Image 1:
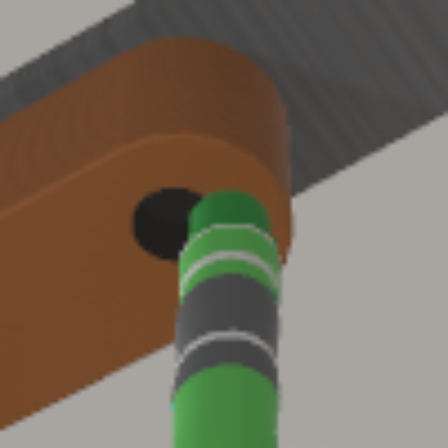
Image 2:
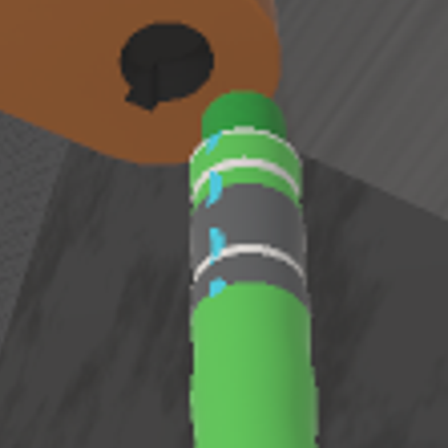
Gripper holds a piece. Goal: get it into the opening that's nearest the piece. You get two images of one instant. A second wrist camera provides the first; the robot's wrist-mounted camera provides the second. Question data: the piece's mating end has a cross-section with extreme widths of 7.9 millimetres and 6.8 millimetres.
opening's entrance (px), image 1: [175, 224]
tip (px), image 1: [229, 221]
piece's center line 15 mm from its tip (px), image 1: [227, 326]
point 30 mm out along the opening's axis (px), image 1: [168, 432]
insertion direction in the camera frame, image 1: [0.00, -0.37, 0.93]
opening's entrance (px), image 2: [166, 61]
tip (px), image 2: [243, 124]
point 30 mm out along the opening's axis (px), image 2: [178, 290]
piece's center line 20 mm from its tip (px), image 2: [249, 278]
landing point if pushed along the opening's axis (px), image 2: [239, 82]
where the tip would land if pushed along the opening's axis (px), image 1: [229, 184]
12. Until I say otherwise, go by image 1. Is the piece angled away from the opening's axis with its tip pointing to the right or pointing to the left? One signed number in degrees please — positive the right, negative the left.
1
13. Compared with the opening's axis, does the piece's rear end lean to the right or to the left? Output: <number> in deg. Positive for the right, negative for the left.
-1
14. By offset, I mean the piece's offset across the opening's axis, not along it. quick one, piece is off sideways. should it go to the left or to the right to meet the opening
to the left
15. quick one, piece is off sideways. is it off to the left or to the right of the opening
to the right
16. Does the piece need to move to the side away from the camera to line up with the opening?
Yes
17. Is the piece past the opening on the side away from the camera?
No
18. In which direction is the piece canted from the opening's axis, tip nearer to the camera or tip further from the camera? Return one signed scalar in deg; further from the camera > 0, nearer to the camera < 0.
-2
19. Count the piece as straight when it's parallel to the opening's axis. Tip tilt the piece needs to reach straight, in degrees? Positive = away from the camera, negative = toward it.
+2°
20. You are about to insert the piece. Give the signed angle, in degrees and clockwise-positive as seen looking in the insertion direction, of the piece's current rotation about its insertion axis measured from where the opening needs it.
-21°
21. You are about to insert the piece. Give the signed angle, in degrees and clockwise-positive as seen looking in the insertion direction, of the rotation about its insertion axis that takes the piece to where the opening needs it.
+21°
